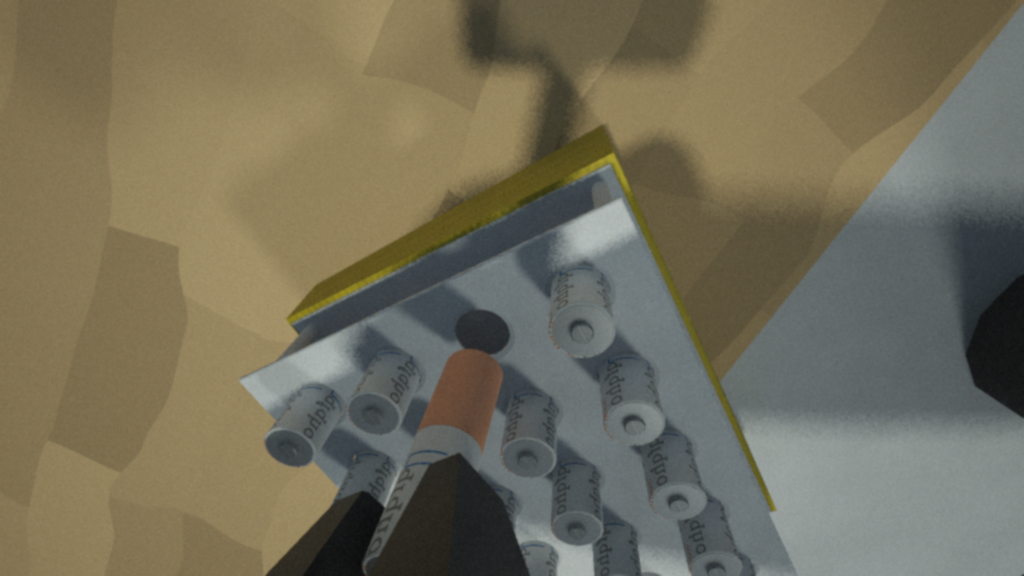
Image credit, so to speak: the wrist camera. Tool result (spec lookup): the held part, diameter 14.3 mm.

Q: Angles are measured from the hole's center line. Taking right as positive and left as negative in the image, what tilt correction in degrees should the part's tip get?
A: -2°
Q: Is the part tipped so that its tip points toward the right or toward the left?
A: Its tip points toward the right.
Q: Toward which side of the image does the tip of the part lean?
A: Right
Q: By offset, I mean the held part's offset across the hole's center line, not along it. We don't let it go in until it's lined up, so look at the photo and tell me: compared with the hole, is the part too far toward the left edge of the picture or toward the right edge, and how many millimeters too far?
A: Toward the right edge, 0.6 mm
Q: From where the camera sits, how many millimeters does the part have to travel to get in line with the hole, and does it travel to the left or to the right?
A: 0.6 mm, to the left
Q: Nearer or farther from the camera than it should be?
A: farther
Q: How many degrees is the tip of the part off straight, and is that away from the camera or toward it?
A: 6°, toward the camera
